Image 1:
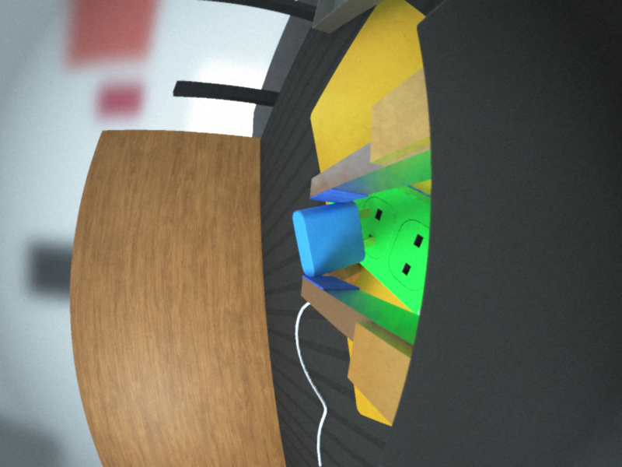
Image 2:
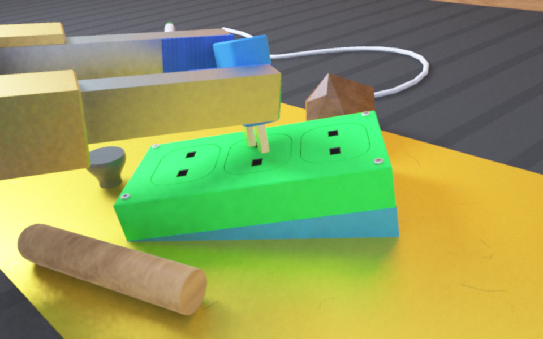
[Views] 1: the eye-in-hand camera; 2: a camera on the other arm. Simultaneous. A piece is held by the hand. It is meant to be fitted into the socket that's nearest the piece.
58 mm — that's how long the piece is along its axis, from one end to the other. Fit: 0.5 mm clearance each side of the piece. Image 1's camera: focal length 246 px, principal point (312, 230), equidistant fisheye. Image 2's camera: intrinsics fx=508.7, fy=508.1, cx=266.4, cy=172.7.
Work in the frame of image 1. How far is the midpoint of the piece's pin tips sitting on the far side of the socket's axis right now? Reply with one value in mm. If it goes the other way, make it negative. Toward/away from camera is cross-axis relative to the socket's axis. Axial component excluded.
-0.5
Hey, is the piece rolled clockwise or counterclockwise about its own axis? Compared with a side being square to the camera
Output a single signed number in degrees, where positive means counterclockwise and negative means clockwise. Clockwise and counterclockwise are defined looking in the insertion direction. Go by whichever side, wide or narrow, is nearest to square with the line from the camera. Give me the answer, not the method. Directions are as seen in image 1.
-11
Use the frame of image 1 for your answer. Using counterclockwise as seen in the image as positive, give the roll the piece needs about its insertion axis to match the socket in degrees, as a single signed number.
-26
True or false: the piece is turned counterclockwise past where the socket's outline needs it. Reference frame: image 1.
True
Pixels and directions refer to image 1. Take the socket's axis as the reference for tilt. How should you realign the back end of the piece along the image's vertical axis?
Tilt it up
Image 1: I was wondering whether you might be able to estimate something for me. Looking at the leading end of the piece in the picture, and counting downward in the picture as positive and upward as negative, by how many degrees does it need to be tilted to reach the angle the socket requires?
+11°
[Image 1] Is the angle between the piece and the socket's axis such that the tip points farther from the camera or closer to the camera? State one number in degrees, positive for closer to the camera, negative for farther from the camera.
6
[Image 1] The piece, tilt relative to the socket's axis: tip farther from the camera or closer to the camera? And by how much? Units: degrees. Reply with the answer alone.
6° closer
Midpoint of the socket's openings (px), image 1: (374, 227)
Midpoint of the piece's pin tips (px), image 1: (372, 226)
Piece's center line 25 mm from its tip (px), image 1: (344, 233)
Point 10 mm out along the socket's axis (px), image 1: (364, 228)
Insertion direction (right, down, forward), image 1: [0.86, -0.03, 0.50]
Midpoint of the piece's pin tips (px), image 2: (257, 149)
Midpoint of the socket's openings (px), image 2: (258, 152)
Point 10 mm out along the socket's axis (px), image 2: (254, 136)
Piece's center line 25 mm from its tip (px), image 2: (249, 103)
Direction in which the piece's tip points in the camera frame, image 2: [0.17, 0.95, 0.26]
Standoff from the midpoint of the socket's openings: 2.9 mm
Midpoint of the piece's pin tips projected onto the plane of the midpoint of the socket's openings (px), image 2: (258, 153)
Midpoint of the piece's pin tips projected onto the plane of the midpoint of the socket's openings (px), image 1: (374, 226)
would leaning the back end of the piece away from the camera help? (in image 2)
no
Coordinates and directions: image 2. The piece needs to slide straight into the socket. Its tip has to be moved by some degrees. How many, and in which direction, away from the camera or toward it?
12 degrees, away from the camera.
